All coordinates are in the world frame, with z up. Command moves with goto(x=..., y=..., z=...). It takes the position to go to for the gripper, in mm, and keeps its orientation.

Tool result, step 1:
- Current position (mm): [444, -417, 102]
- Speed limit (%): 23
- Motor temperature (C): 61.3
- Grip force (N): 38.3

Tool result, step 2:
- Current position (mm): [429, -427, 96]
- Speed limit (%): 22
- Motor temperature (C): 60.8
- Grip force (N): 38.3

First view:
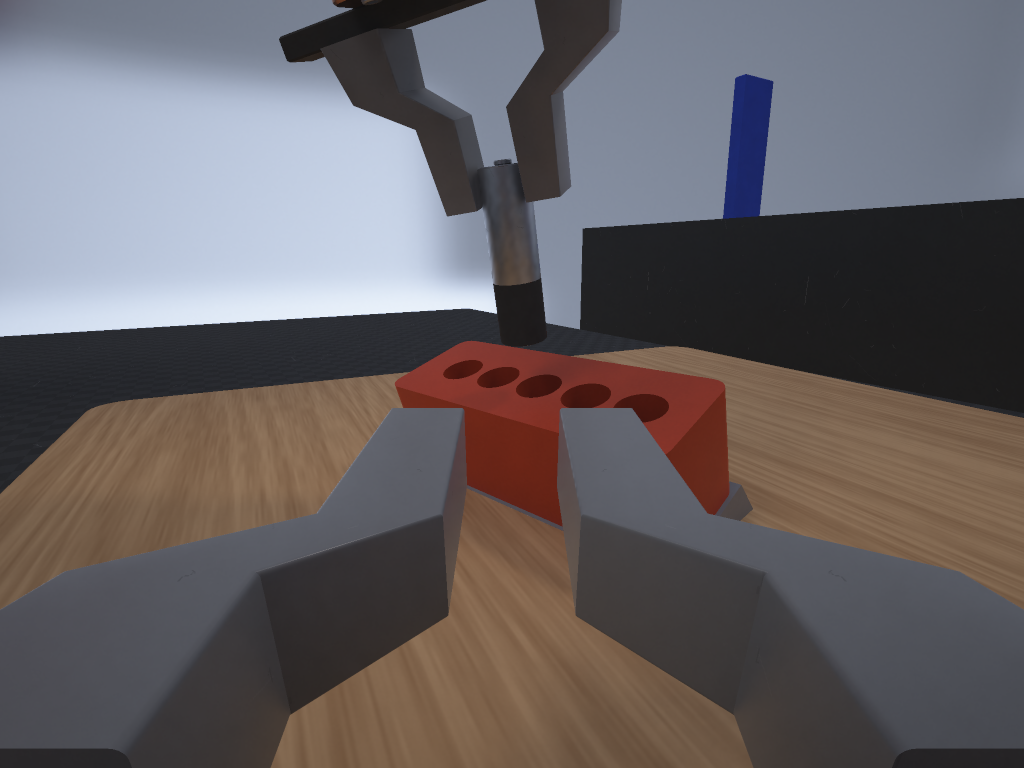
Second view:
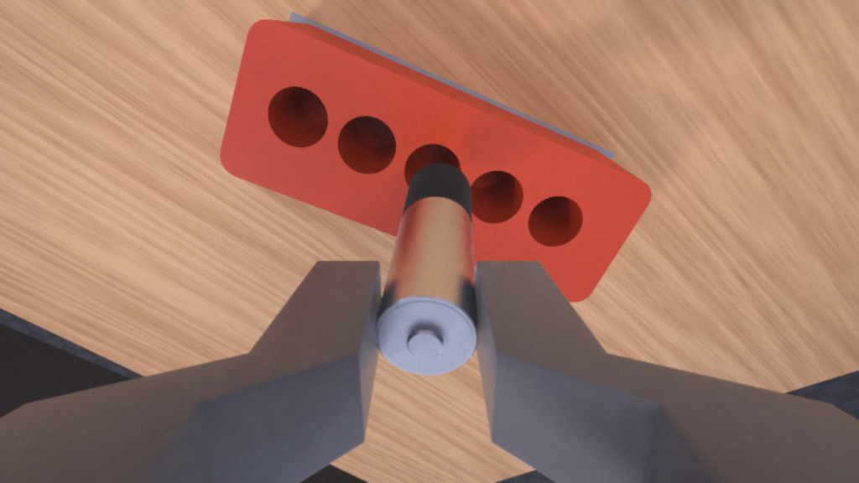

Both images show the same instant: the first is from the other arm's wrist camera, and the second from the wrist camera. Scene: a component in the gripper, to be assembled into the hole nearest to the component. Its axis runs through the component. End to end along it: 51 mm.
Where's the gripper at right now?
[429, -427, 96]
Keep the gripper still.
goto(x=429, y=-427, z=96)
